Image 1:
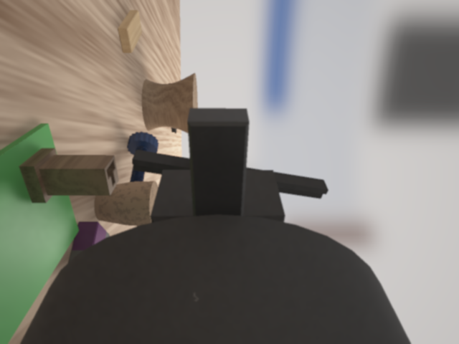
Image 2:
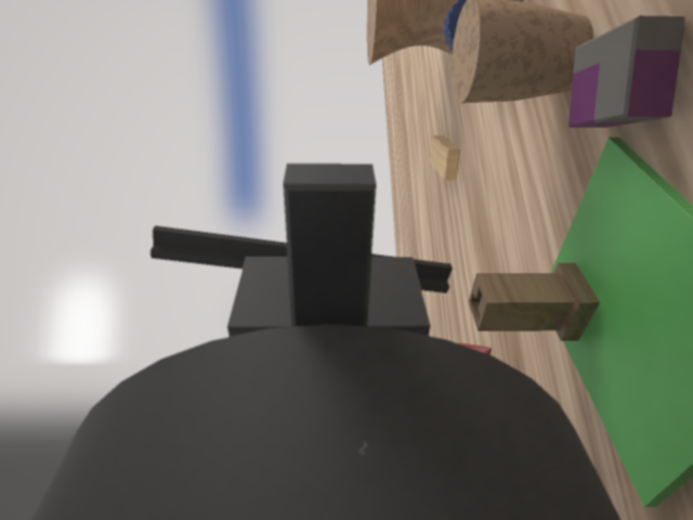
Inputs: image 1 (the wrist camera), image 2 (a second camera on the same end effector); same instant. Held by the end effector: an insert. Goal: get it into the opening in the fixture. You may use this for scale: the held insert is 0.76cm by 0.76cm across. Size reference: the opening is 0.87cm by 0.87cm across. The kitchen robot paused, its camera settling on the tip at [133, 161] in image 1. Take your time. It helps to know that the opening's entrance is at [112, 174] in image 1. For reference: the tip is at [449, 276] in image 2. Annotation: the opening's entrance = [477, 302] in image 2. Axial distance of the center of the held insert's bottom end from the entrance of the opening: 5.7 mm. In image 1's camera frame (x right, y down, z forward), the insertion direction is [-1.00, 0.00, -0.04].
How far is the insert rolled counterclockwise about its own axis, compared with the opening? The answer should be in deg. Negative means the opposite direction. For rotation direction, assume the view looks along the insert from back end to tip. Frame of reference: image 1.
6.0

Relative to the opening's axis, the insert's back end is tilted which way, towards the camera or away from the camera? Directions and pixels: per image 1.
away

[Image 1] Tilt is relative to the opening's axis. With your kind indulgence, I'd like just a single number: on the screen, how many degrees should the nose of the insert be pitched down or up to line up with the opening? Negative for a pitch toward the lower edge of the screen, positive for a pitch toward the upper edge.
-8.9°

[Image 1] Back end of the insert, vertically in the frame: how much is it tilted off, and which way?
8.9°, down

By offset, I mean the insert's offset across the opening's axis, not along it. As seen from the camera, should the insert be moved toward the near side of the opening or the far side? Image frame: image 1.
near

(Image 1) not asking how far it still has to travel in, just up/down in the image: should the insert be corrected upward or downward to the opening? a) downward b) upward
a

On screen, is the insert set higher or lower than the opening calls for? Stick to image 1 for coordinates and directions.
higher
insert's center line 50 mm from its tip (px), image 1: [249, 179]
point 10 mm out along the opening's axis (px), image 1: [138, 174]
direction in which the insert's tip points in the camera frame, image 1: [-0.98, -0.15, -0.11]
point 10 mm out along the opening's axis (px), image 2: [441, 302]
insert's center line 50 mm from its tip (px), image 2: [281, 255]
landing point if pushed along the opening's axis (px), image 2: [467, 276]
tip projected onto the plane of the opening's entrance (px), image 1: [120, 161]

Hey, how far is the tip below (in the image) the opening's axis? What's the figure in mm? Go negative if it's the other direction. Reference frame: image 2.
-7.5

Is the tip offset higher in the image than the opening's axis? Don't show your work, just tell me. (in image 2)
yes
